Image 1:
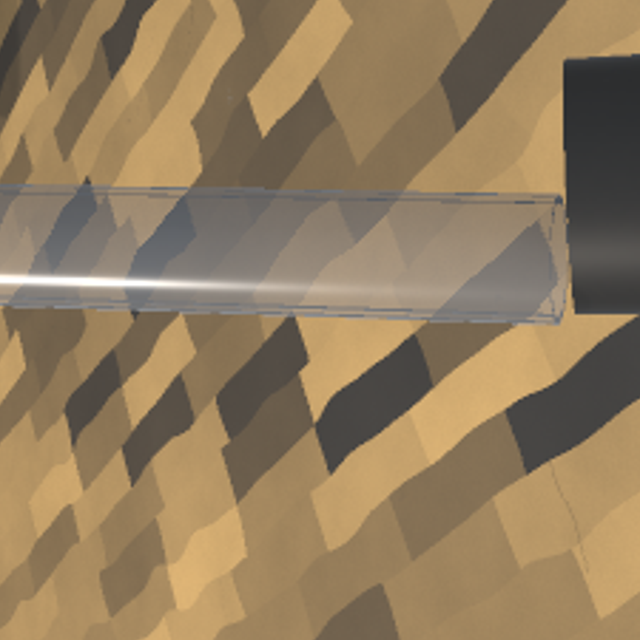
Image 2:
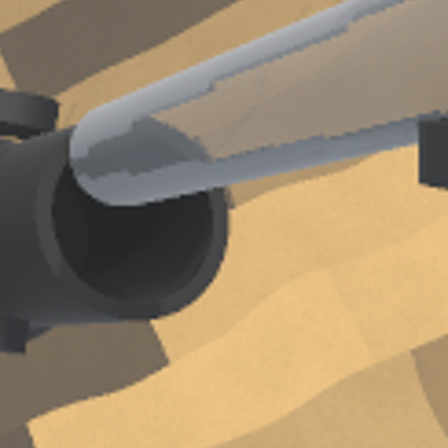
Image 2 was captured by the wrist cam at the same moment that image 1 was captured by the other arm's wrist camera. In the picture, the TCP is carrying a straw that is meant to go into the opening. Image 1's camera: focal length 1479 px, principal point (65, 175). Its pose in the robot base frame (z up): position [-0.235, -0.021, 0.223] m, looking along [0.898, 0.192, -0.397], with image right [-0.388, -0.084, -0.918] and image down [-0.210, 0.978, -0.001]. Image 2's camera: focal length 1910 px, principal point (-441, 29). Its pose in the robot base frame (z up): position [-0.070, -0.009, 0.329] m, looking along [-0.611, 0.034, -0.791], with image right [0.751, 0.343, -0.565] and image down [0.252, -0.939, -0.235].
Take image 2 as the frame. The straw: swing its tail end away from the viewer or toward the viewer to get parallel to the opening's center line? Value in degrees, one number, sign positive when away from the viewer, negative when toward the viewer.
10.6
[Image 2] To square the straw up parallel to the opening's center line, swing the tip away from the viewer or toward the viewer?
Toward
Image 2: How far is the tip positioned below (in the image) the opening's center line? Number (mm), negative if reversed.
-6
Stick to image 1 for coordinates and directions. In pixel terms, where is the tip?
(558, 259)
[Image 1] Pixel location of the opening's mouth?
(570, 186)
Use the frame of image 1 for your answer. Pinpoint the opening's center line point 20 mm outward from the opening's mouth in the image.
(331, 195)
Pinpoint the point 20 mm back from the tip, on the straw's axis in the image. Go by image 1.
(311, 253)
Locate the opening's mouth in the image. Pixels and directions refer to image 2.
(133, 216)
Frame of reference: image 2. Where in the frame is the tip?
(121, 154)
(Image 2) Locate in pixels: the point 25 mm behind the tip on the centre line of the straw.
(196, 130)
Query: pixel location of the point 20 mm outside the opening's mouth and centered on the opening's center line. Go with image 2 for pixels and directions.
(231, 199)
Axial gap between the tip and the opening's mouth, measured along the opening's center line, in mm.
1 mm
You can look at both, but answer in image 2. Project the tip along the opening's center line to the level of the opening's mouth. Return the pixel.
(116, 155)
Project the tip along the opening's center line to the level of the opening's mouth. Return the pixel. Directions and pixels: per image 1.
(572, 259)
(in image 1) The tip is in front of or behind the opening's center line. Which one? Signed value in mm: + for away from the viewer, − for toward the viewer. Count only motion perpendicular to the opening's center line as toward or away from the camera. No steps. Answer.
-2
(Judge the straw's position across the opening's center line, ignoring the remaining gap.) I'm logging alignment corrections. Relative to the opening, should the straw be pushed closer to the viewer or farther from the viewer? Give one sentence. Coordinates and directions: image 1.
It should be pushed farther from the viewer.
